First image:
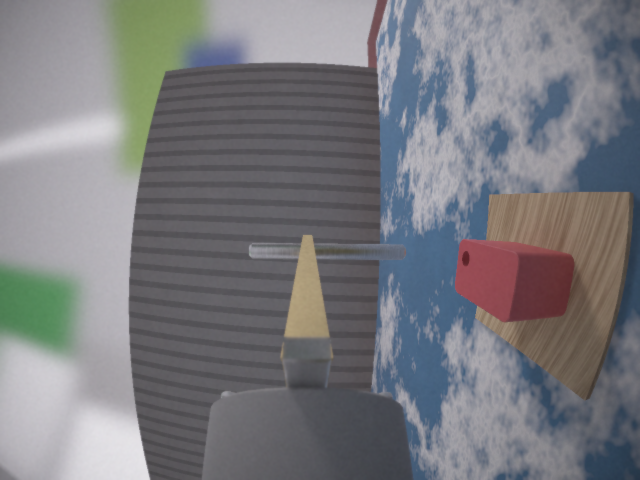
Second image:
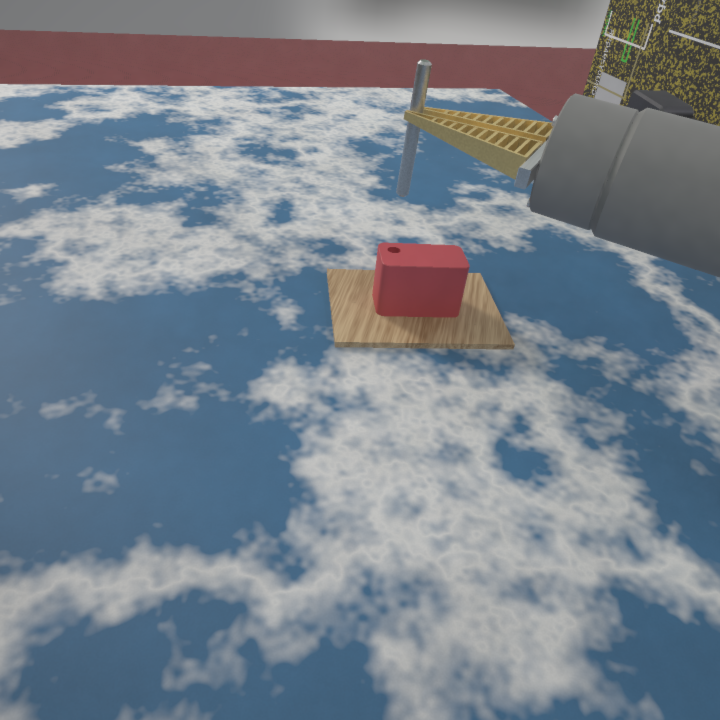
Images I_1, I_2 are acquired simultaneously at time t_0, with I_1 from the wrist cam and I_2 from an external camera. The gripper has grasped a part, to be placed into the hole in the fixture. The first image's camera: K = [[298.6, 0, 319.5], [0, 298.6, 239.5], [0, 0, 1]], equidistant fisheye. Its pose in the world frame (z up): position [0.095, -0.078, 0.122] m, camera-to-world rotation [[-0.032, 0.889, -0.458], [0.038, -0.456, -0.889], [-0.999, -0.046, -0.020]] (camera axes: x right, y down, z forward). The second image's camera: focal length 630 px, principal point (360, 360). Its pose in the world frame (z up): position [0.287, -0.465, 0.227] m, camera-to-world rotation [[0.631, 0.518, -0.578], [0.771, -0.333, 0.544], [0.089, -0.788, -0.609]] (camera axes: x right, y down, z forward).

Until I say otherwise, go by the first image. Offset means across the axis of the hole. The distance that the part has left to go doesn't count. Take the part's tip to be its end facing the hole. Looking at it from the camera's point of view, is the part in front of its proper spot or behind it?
front
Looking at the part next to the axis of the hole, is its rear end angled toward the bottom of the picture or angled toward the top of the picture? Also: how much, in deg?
2° down
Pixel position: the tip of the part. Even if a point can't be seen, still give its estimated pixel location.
(404, 252)
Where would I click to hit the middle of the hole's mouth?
(465, 258)
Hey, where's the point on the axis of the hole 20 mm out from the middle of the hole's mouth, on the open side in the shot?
(432, 257)
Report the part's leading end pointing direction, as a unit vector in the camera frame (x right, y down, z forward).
[1.00, 0.01, 0.04]
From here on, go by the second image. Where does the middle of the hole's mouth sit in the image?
(394, 249)
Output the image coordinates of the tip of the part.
(402, 194)
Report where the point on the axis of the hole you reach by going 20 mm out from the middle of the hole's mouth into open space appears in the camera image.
(398, 220)
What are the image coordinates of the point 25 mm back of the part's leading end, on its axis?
(409, 154)
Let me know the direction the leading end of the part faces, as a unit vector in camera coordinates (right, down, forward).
[-0.12, 0.77, 0.63]
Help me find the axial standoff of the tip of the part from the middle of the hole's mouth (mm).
35.8
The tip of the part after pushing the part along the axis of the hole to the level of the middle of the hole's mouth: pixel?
(394, 248)
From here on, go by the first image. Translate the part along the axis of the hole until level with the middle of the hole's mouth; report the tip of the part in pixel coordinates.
(466, 254)
